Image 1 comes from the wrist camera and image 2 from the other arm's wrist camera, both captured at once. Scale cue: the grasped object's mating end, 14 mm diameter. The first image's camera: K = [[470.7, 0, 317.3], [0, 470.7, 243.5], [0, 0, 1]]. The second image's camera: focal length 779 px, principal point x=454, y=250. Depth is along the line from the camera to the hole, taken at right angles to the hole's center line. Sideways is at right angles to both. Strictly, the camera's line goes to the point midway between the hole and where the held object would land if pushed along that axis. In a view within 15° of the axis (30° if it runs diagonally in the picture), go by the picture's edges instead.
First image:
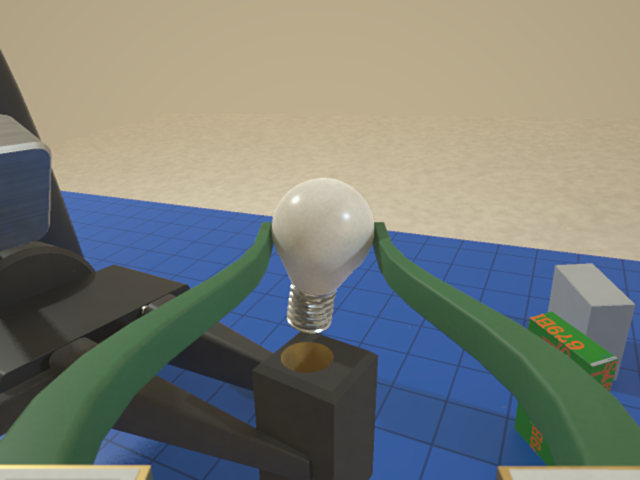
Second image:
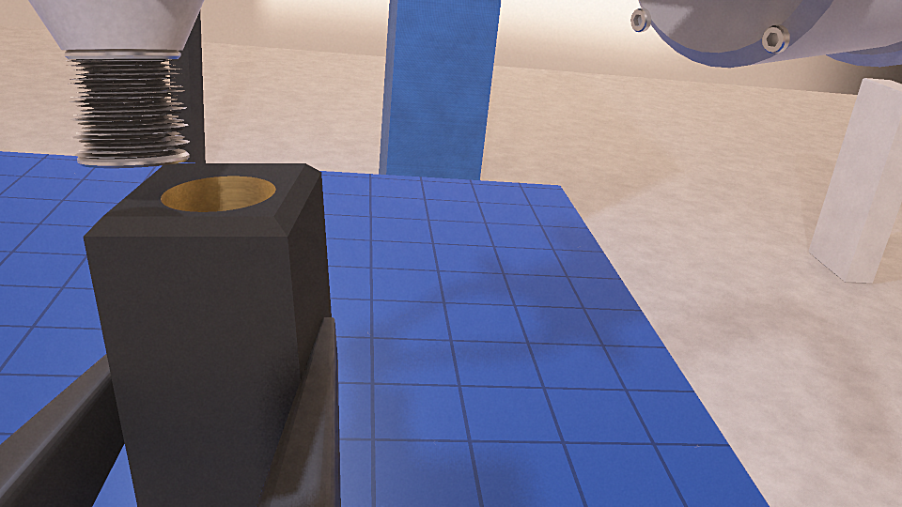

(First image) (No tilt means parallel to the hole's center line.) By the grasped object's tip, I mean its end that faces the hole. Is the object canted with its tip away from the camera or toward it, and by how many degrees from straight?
Tip away from the camera, 5°
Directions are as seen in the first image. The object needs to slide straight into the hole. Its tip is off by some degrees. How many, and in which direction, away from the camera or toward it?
5 degrees, away from the camera.
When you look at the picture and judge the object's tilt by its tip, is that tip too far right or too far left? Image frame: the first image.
The tip is too far left.
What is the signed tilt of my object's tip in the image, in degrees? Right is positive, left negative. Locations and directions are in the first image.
-8°
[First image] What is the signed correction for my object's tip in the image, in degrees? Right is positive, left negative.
8°
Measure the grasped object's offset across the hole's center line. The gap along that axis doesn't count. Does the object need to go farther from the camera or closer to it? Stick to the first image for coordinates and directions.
Closer to the camera, by 10 mm.
